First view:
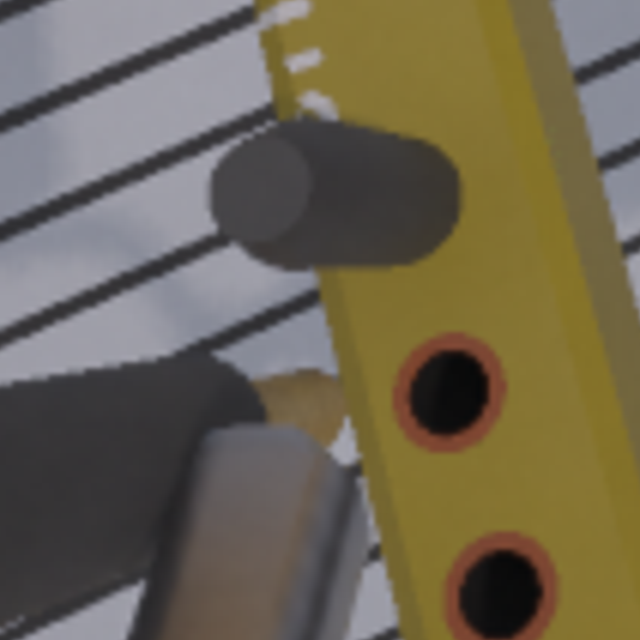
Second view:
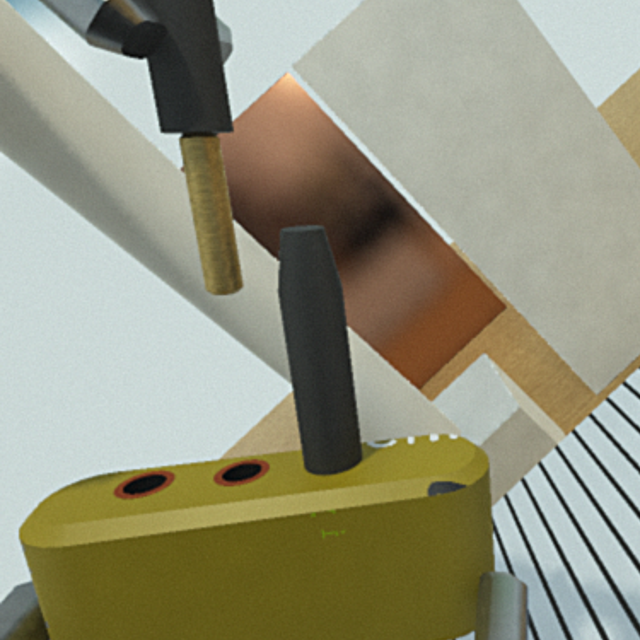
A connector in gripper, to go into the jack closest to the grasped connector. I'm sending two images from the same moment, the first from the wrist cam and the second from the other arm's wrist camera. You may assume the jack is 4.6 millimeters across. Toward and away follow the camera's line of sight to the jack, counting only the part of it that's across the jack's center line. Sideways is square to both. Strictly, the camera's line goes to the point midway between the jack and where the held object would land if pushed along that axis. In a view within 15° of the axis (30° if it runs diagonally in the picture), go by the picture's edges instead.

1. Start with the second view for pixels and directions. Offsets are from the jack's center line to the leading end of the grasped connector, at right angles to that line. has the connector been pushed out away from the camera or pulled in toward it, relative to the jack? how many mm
pushed out away from the camera, 1.6 mm
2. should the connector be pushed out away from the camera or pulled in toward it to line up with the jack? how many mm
pulled in toward the camera, 1.6 mm
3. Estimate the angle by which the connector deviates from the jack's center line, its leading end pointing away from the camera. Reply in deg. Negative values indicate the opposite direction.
-1
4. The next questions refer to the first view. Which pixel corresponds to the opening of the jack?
(449, 392)
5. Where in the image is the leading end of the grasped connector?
(307, 412)
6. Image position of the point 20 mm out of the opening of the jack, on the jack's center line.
(367, 418)
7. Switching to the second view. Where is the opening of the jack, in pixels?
(242, 472)
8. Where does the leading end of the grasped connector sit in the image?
(225, 292)
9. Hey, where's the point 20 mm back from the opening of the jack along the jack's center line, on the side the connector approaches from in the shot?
(213, 318)
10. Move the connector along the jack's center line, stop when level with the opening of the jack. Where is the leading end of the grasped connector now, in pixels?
(255, 463)
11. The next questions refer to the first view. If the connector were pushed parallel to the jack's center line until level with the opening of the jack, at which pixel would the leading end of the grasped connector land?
(409, 385)
